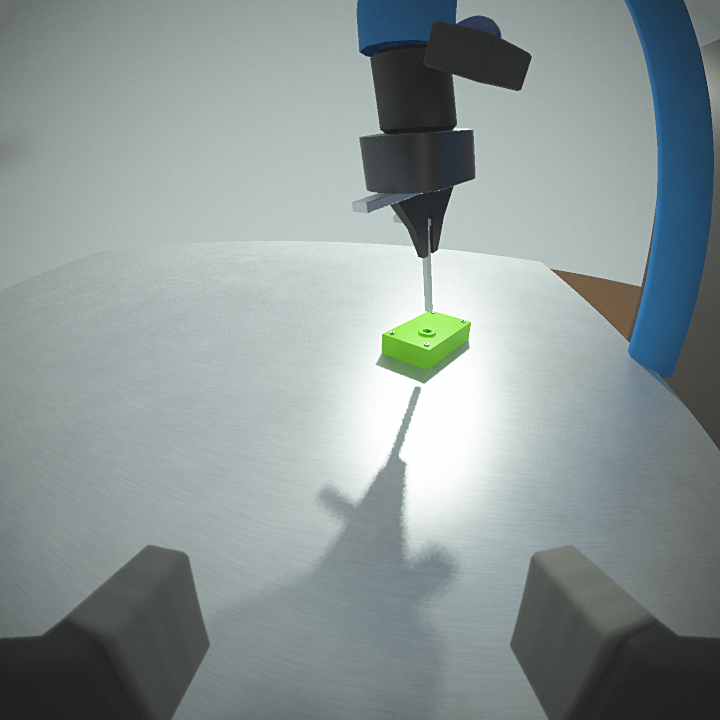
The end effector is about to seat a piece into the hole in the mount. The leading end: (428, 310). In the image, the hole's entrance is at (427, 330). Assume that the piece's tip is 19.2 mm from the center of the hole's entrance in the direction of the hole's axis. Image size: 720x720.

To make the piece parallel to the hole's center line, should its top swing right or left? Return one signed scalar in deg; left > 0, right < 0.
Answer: -6
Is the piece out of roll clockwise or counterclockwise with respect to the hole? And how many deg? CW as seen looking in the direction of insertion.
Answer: Can't tell exactly from this view: somewhere between 15° clockwise and 37° counterclockwise. I'd look again from closer, or from another side.
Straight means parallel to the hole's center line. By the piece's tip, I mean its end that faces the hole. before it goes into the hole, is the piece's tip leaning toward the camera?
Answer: no
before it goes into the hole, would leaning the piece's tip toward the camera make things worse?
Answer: no
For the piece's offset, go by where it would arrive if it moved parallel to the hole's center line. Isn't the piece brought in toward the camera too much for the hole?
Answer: Yes
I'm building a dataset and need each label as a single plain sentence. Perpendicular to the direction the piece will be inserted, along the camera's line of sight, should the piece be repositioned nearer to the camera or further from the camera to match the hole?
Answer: It should be repositioned further from the camera.
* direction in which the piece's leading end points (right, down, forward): [0.13, 0.78, 0.61]
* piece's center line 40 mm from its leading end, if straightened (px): (433, 258)
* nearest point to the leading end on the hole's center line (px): (429, 308)
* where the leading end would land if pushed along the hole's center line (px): (426, 333)
